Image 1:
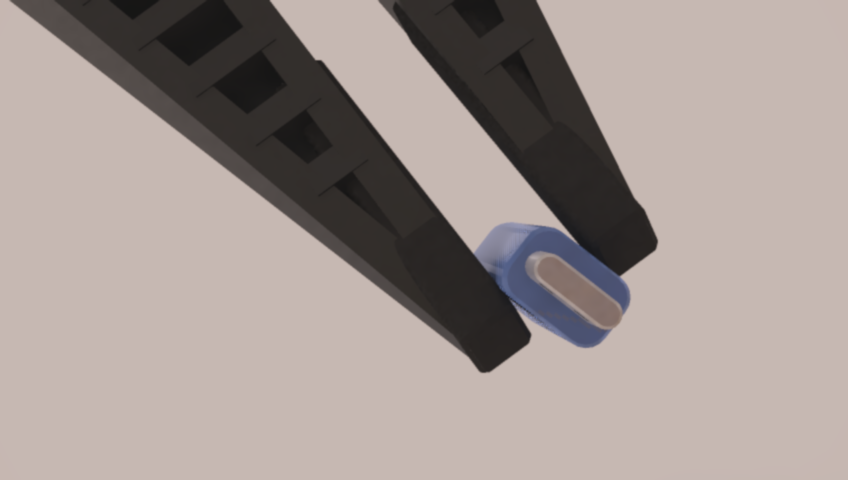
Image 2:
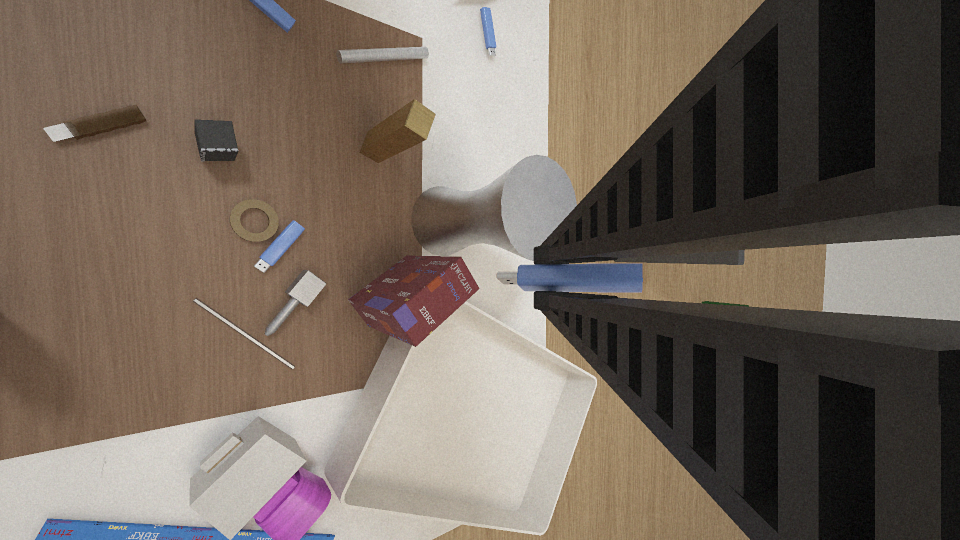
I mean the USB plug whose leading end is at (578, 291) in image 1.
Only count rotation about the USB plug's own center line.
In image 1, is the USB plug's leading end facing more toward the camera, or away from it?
Toward
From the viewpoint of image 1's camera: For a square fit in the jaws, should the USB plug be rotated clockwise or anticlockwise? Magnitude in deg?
Clockwise, 16°
